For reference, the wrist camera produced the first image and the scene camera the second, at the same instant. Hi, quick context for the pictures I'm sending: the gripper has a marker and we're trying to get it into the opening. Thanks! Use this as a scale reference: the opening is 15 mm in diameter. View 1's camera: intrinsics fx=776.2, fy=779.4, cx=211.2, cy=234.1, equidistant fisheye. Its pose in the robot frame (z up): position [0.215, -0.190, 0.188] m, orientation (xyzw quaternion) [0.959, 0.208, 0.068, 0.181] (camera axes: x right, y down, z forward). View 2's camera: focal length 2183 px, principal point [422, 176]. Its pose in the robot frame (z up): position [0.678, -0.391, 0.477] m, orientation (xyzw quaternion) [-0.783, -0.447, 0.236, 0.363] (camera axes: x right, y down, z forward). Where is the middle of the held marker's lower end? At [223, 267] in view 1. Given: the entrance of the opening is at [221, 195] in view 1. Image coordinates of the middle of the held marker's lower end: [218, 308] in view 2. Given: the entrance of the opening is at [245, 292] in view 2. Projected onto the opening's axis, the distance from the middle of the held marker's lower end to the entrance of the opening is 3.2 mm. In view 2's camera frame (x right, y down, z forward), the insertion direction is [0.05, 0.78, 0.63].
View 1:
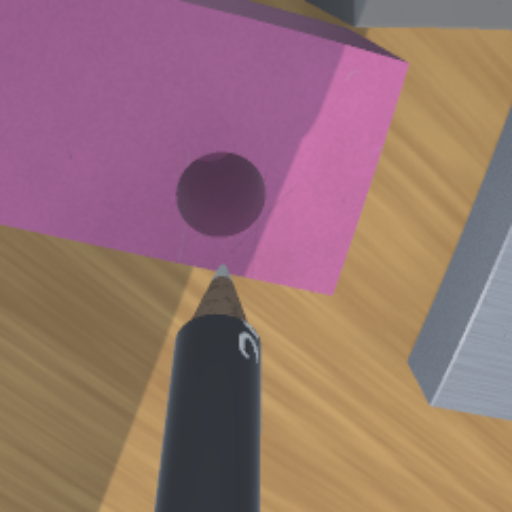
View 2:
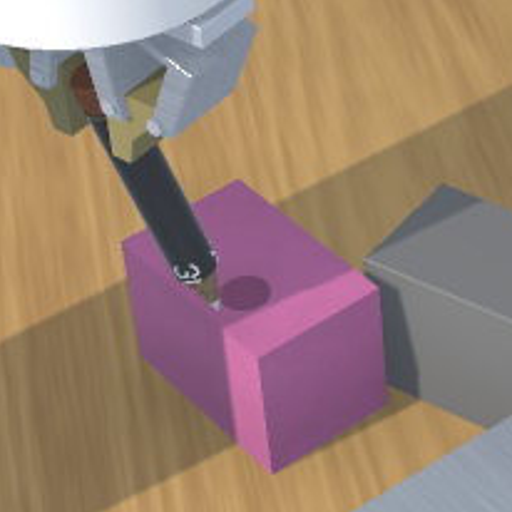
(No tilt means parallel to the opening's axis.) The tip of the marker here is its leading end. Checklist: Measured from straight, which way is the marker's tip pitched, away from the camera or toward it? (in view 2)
The tip is pitched 6° away from the camera.
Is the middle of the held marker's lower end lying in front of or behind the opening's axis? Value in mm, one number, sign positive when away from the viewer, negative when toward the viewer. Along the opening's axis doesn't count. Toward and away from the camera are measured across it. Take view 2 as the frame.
-8.4
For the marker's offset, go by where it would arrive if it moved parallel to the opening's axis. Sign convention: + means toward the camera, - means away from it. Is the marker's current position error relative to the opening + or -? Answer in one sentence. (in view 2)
The error is +.
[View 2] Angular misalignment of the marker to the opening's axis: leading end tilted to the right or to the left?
Right
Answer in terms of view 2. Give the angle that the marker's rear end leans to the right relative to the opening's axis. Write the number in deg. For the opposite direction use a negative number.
-14
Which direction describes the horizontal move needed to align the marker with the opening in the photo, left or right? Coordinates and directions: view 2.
Right
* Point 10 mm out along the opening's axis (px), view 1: [225, 216]
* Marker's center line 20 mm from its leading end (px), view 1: [217, 351]
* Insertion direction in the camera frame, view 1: [-0.05, -0.38, 0.93]
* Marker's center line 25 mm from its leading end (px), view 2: [187, 251]
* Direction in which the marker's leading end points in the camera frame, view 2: [0.27, 0.66, 0.70]
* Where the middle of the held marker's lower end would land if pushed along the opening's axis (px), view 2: [219, 316]
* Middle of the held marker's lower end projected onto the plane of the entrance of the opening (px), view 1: [221, 259]
